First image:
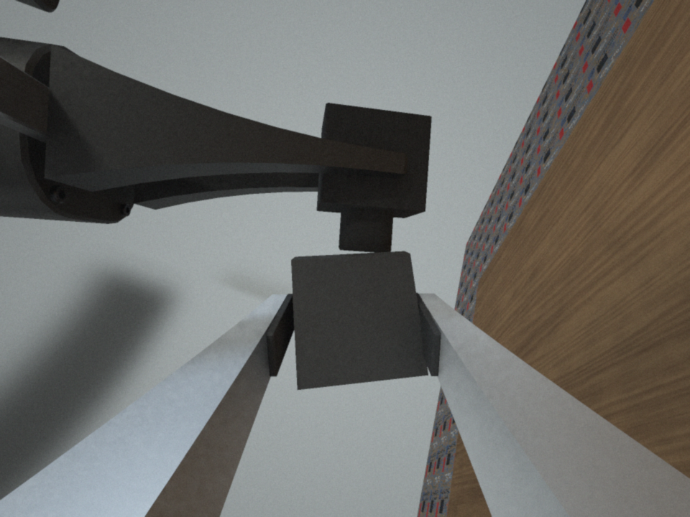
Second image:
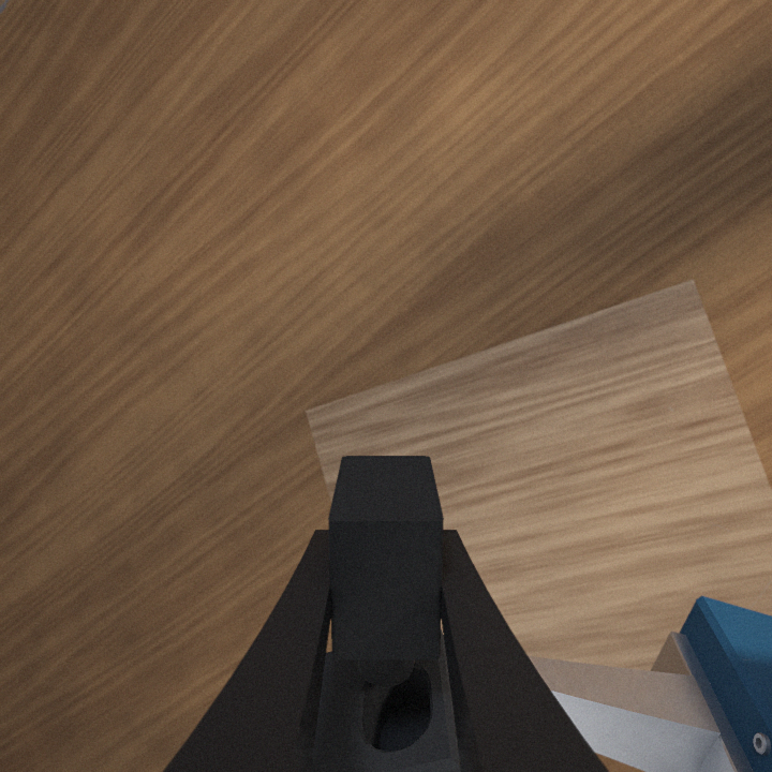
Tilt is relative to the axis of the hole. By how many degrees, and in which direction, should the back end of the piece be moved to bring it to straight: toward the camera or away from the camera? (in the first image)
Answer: 15.4°, away from the camera
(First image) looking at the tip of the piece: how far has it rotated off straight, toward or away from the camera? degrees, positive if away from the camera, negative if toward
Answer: +15.4°
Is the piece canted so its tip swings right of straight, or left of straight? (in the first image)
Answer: Left
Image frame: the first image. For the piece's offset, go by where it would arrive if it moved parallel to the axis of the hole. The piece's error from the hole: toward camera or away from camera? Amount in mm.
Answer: Away from camera, 2.6 mm.
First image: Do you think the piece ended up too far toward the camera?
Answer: No
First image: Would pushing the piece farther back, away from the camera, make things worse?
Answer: Yes
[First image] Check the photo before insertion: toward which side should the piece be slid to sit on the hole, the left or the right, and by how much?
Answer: The left, 9.3 mm
